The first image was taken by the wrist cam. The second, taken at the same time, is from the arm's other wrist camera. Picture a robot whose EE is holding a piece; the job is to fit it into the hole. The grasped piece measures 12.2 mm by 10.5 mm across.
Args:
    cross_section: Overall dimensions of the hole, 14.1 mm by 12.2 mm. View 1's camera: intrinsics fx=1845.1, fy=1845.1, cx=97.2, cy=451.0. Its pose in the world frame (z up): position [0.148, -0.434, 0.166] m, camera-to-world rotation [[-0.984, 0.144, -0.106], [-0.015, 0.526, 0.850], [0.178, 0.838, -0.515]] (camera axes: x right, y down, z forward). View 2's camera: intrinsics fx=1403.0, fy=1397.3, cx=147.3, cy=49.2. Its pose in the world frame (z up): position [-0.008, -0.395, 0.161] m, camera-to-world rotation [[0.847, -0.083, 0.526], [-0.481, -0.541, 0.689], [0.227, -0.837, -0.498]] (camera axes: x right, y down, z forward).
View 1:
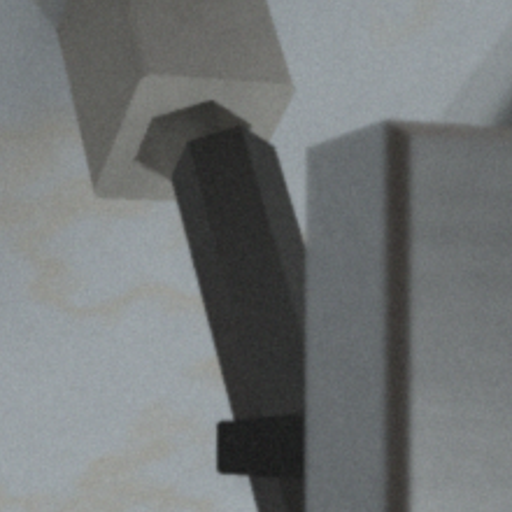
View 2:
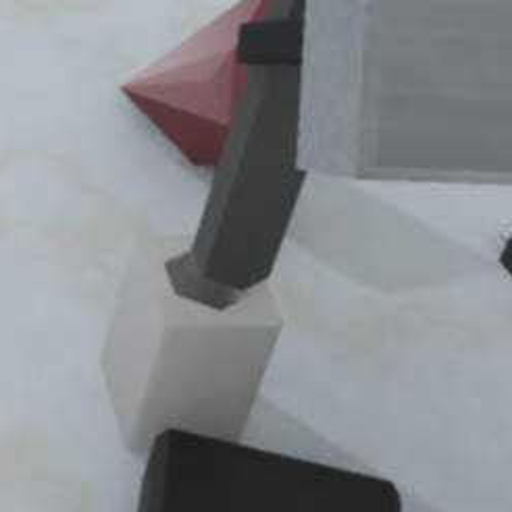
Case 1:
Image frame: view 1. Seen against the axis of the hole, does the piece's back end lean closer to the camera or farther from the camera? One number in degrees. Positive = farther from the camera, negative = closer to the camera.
0
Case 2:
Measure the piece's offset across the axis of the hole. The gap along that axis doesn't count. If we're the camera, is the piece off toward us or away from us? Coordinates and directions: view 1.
toward us
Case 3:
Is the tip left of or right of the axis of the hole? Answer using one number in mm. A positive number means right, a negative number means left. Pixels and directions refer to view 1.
+2.7
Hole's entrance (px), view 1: (192, 142)
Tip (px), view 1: (222, 162)
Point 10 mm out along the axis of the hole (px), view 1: (210, 208)
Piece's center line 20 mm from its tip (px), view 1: (262, 304)
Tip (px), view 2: (230, 263)
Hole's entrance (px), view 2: (207, 278)
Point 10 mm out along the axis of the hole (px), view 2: (224, 227)
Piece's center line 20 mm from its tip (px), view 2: (266, 155)
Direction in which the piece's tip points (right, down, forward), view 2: [-0.23, 0.84, 0.50]
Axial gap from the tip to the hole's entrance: 7.8 mm
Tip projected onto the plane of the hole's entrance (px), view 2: (216, 302)
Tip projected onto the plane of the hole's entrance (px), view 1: (208, 110)
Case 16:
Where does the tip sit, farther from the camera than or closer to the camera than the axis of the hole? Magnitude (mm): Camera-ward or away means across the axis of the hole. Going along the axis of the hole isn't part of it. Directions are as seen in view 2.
4.8 mm closer
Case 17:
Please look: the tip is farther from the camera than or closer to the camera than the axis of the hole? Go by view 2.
Closer
